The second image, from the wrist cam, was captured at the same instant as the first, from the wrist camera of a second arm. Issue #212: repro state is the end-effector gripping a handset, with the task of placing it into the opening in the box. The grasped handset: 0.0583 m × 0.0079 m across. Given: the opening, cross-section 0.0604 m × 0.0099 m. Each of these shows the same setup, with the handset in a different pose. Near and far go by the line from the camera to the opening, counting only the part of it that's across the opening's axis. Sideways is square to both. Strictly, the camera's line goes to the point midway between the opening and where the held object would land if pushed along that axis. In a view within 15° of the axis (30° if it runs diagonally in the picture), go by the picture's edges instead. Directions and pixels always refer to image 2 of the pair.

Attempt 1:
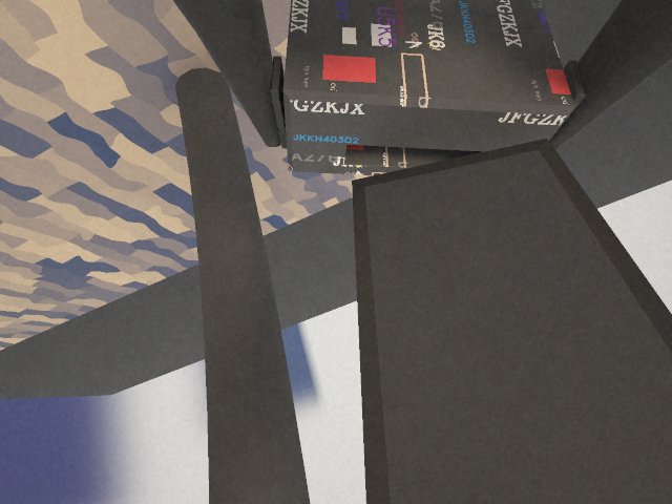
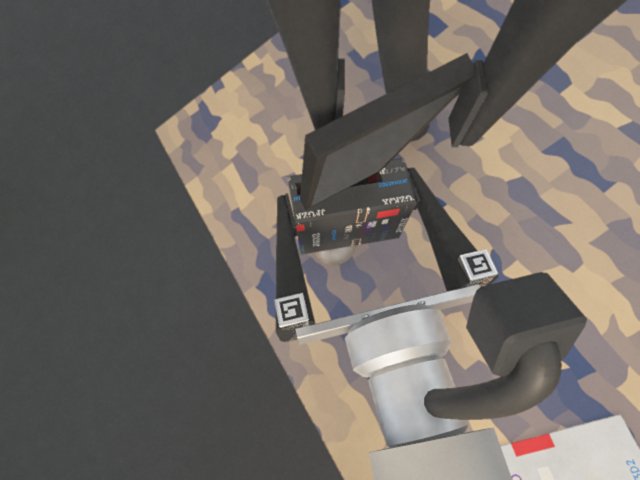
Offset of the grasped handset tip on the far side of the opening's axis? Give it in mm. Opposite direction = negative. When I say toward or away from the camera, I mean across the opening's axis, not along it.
-7.7
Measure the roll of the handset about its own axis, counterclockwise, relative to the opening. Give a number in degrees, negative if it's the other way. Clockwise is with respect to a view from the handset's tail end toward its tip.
19
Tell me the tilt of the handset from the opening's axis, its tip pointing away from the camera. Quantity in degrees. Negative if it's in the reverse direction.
18
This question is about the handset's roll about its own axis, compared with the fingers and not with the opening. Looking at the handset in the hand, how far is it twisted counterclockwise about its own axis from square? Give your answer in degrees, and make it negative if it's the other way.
29
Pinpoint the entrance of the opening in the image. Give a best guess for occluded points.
[339, 182]
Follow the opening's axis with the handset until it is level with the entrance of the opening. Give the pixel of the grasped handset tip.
[340, 192]

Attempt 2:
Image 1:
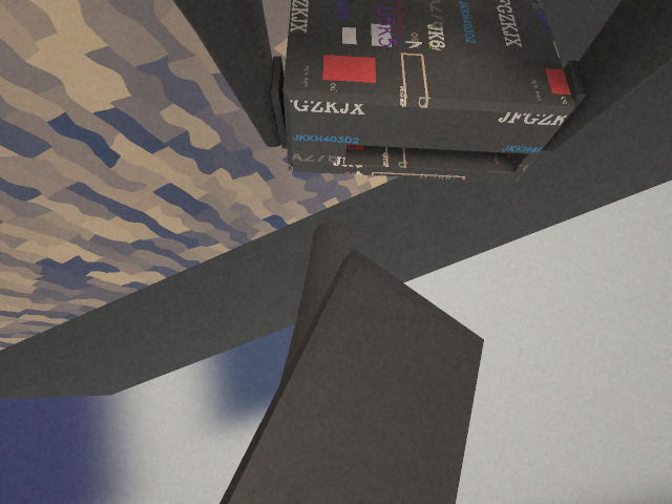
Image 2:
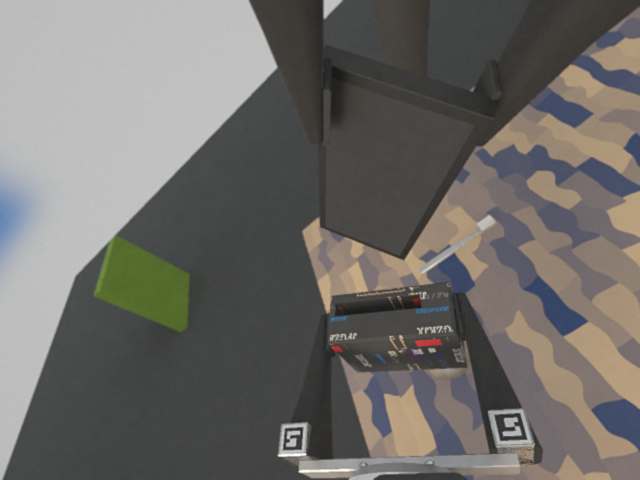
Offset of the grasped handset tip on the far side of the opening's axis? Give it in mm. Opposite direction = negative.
24.7
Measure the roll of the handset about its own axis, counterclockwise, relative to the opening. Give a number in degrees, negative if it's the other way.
-22
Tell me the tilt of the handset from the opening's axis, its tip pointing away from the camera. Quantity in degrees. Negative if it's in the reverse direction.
23
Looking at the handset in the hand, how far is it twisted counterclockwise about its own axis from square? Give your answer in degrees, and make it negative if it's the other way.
-22
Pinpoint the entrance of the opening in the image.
[376, 305]
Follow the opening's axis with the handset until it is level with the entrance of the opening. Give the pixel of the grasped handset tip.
[379, 268]
